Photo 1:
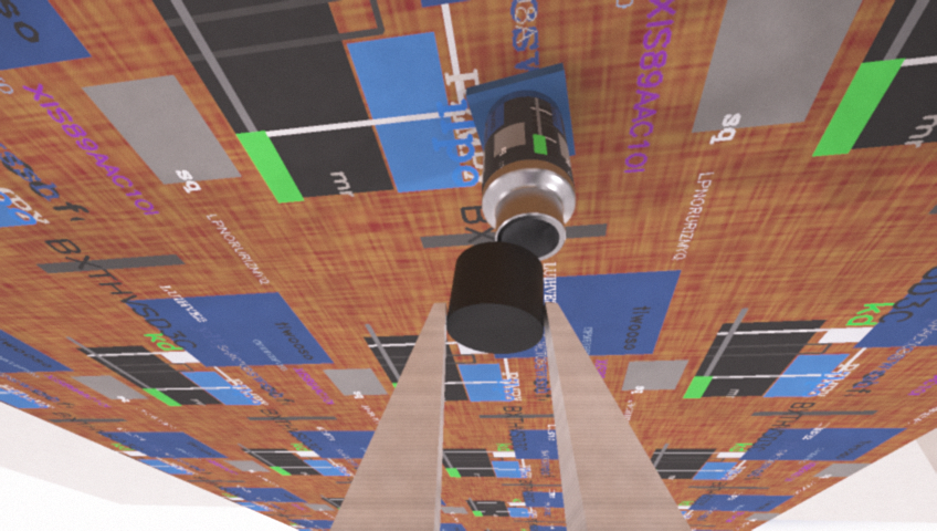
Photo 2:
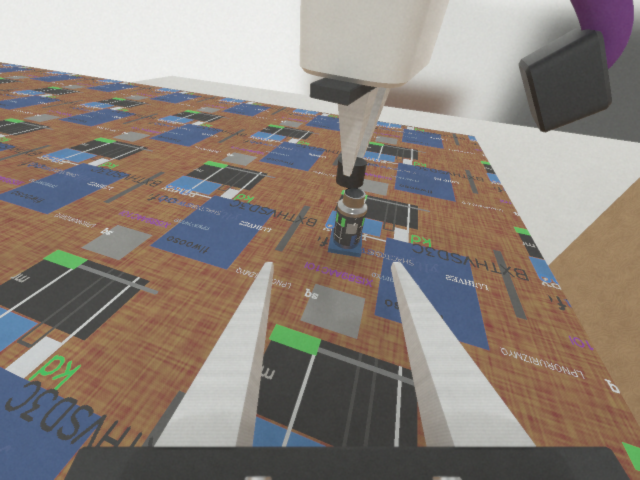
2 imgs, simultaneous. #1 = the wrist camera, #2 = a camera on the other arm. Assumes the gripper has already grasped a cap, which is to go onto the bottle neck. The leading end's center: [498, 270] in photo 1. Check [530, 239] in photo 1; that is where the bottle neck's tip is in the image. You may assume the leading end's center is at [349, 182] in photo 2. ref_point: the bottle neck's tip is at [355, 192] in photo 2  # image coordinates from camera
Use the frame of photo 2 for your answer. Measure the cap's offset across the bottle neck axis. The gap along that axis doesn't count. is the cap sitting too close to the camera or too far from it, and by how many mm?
too far from the camera, 9 mm
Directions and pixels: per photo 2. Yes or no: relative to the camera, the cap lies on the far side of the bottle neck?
Yes
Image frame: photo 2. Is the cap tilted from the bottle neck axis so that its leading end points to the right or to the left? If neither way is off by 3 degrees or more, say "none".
none
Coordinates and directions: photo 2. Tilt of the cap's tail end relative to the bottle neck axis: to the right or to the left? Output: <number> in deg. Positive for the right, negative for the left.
-1
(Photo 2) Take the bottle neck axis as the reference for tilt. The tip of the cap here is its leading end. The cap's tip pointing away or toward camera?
toward
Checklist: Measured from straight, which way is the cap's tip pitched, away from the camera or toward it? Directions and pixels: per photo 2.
The tip is pitched 4° toward the camera.
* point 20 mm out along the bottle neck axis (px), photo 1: [534, 307]
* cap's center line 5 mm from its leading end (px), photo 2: [350, 176]
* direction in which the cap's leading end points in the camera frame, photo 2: [-0.06, 0.79, 0.61]
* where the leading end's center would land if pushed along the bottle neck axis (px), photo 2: [348, 186]
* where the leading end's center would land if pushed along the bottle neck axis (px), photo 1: [499, 260]
